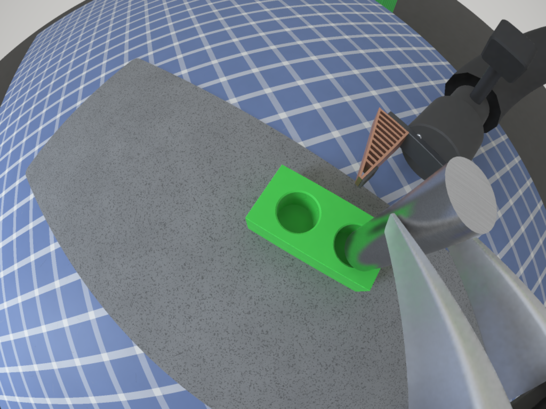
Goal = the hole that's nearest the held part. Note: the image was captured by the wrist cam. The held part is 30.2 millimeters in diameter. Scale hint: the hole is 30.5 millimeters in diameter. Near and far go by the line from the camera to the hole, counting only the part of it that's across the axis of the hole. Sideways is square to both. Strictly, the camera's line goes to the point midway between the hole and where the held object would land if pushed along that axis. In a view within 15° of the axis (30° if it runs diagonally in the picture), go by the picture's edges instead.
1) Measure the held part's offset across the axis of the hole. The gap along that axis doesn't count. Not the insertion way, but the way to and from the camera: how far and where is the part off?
3.4 mm too far from the camera

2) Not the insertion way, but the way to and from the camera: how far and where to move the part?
3.4 mm closer to the camera

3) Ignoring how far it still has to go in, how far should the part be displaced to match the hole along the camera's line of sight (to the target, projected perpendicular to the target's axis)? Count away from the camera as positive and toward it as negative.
-3.4 mm

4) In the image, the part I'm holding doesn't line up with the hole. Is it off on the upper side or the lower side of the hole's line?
lower

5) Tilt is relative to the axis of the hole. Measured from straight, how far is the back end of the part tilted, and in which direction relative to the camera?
4°, away from the camera
